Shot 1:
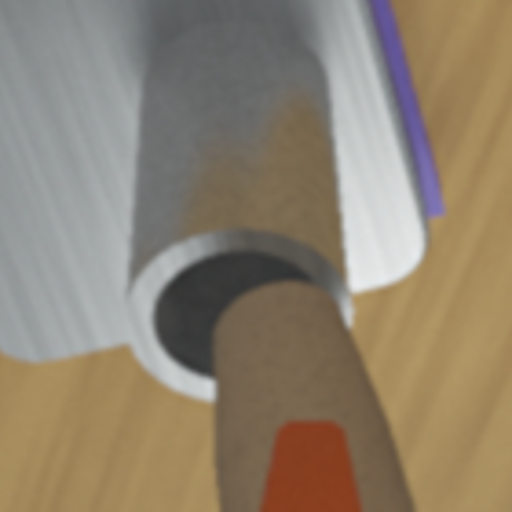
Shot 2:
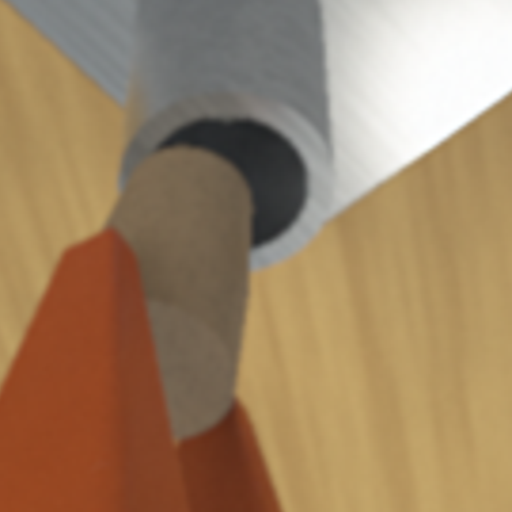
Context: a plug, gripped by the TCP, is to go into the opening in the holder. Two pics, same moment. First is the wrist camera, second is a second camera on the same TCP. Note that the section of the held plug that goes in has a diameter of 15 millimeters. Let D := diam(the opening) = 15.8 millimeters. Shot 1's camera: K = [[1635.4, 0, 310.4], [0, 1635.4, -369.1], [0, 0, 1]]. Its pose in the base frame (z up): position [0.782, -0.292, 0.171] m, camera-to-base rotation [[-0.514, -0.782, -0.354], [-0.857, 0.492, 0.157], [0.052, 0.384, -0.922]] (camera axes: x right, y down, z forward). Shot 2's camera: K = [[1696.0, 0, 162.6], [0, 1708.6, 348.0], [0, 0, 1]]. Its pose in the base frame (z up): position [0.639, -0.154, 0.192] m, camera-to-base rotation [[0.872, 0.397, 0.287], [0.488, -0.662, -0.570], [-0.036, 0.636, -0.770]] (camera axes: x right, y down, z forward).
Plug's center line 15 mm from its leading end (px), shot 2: (162, 301)
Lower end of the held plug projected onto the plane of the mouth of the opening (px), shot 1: (278, 323)
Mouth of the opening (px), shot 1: (239, 317)
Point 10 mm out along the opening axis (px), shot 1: (240, 408)
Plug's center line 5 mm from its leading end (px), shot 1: (288, 377)
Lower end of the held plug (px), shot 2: (188, 200)
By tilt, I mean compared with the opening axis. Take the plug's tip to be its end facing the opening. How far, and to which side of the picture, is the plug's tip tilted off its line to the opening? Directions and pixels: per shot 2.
7° to the right
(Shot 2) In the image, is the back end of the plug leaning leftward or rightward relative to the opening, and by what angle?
Leftward, 7°
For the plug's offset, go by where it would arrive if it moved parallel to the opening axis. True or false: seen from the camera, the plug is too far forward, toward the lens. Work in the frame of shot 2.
False
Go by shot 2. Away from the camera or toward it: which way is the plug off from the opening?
away
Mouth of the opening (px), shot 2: (226, 186)
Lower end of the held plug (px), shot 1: (279, 331)
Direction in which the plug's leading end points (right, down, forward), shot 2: [0.17, -0.65, 0.74]
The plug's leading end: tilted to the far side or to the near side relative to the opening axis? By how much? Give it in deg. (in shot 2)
Near side, 2°
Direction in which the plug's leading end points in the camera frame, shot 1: [-0.18, -0.41, 0.89]
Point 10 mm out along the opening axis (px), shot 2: (225, 249)
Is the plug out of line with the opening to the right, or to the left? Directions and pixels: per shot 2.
left
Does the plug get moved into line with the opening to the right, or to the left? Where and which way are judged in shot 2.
right
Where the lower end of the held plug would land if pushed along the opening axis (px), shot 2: (188, 194)
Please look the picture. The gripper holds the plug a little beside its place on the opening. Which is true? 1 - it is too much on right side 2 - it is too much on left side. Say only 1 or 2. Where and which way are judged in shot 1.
1
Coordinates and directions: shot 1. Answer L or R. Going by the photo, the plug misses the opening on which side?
R
